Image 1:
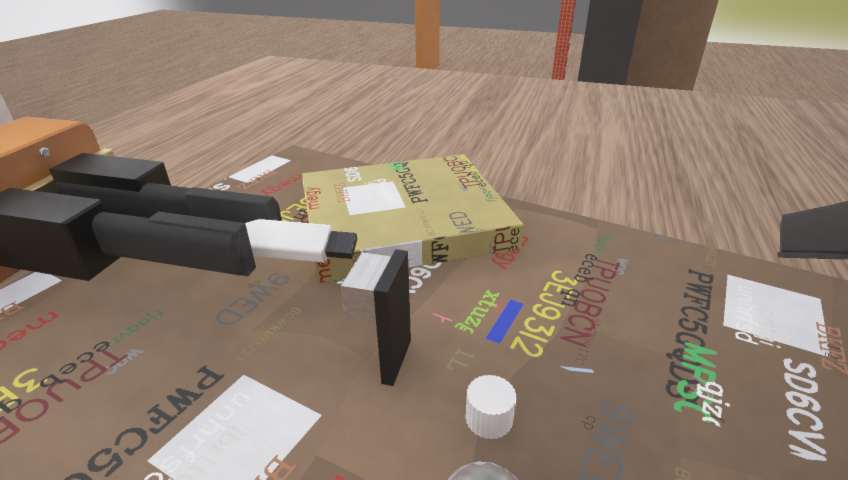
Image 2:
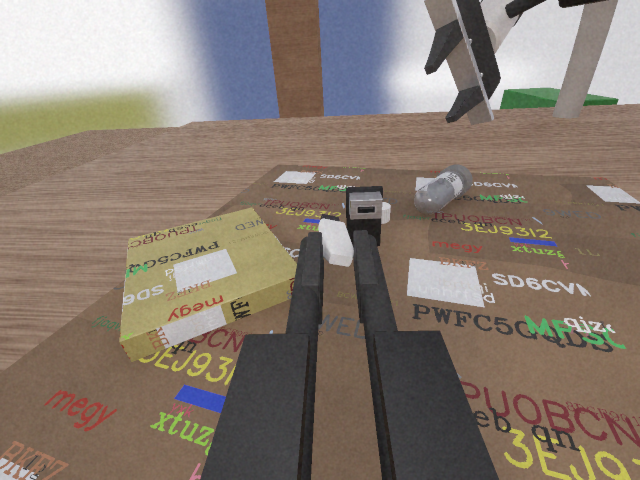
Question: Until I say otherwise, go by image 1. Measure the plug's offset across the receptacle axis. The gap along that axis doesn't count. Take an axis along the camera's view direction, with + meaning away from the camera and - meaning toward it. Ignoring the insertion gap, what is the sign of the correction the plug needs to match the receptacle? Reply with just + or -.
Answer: -

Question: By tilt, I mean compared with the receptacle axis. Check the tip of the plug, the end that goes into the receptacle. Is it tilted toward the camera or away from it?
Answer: Away from it

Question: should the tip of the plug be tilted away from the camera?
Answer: no

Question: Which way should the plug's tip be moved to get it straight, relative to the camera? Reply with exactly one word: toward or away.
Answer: toward

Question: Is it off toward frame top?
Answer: Yes

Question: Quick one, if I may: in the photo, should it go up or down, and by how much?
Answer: Down, 16 mm

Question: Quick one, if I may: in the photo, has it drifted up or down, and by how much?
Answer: Up, 16 mm

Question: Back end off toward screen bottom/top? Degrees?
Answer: Toward screen bottom, 3°

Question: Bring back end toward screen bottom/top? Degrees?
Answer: Toward screen top, 3°
